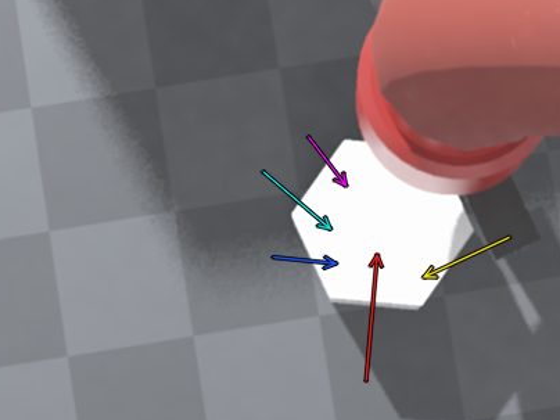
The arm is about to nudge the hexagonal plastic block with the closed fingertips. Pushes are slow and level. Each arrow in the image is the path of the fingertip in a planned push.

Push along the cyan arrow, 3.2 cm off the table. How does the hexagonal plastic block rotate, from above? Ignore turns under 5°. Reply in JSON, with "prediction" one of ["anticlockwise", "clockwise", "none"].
{"prediction": "anticlockwise"}
